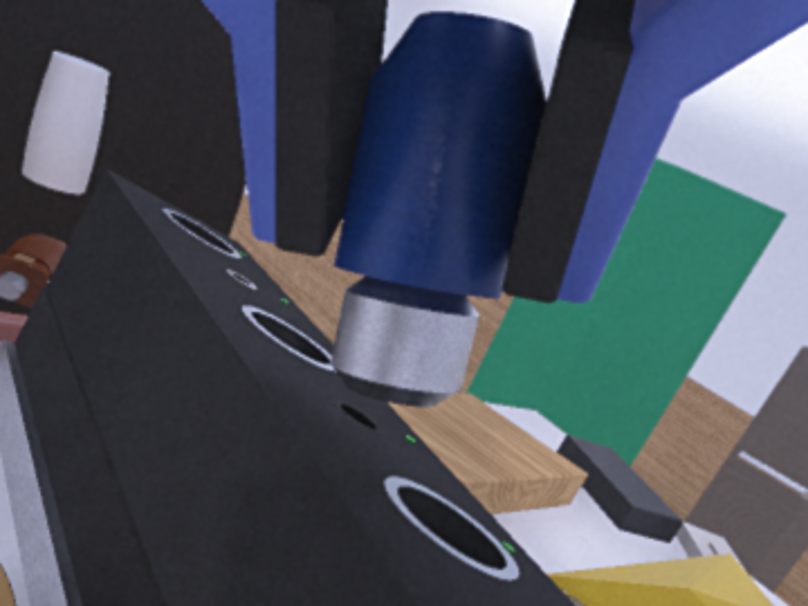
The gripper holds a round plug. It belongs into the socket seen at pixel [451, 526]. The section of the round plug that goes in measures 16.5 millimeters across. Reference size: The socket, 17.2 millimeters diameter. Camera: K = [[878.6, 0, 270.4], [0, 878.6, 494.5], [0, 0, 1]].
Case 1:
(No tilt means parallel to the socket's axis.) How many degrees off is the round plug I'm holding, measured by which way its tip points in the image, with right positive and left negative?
22°
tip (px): (390, 394)
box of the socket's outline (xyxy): [396, 486, 506, 570]
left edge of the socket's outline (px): (397, 487)
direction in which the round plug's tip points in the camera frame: [-0.18, 0.93, 0.31]
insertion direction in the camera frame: [-0.52, 0.78, 0.33]
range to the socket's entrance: 11.7 cm
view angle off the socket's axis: 76°
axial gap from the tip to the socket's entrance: 10.0 mm
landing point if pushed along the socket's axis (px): (346, 458)
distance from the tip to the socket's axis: 16.4 mm
